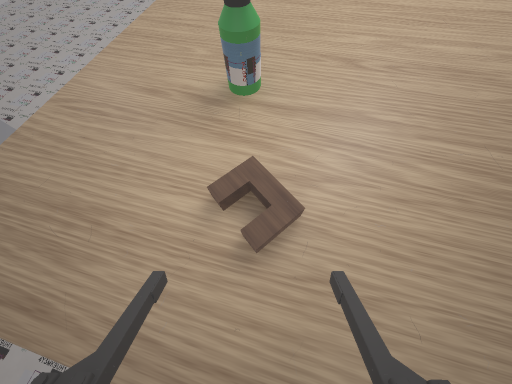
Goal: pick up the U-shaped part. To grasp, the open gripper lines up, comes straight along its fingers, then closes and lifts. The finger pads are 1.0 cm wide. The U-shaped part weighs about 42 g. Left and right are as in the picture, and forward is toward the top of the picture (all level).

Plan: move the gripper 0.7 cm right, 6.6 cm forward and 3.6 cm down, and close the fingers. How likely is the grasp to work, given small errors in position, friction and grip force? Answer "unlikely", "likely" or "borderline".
likely

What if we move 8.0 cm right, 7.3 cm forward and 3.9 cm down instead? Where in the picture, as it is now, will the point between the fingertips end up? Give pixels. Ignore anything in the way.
[331, 197]

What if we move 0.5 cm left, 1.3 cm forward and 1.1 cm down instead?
[241, 256]
